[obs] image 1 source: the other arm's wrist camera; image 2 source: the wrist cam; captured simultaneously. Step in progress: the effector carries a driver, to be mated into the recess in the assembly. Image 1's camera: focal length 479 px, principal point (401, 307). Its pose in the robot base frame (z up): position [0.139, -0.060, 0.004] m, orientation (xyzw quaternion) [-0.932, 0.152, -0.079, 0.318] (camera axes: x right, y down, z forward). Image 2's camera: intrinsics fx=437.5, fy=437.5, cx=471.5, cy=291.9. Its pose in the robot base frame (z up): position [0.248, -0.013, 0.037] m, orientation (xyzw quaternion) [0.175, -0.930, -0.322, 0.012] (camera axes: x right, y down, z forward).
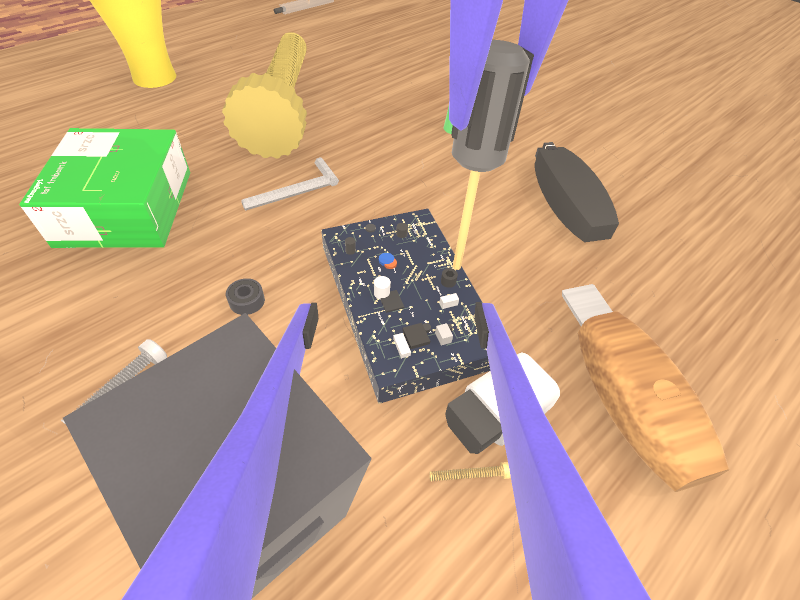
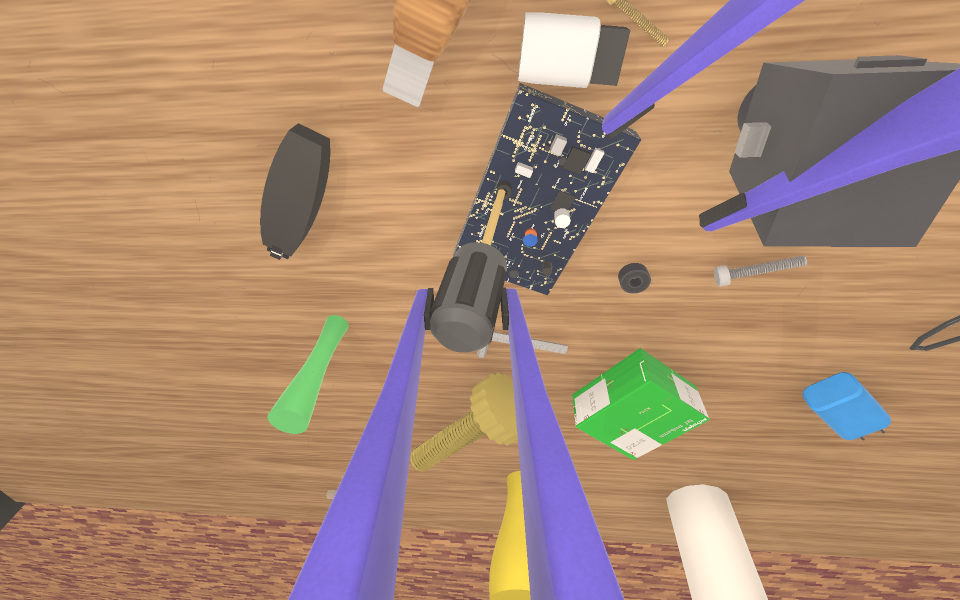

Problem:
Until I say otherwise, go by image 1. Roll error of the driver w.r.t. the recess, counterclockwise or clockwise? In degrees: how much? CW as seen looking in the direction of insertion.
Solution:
Unclear from this view: probably between 17° clockwise and 13° counterclockwise. I'd look again from closer, or from another side.
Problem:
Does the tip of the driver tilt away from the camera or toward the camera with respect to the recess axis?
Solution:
Toward
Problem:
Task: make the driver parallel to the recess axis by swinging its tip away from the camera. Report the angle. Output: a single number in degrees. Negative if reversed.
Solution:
8
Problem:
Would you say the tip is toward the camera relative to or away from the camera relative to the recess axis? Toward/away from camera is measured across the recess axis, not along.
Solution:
Toward
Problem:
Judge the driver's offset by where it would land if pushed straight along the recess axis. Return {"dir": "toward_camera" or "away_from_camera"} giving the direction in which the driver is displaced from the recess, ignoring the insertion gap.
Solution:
{"dir": "toward_camera"}
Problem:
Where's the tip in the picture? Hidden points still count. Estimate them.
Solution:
(456, 267)
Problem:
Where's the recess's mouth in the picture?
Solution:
(449, 273)
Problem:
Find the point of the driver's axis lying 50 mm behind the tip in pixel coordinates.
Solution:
(476, 167)
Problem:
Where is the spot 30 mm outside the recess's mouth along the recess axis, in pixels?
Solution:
(459, 226)
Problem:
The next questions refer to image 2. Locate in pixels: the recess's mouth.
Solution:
(503, 192)
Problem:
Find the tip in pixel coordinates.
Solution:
(501, 192)
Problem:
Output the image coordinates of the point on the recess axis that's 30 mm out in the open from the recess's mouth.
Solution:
(501, 221)
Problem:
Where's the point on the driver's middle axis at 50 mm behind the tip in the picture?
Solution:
(482, 256)
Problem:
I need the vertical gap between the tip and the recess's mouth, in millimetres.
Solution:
6.0 mm
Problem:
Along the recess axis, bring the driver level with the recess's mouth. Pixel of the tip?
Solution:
(502, 187)
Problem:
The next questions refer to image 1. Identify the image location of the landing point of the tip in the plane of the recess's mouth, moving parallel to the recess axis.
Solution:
(454, 276)
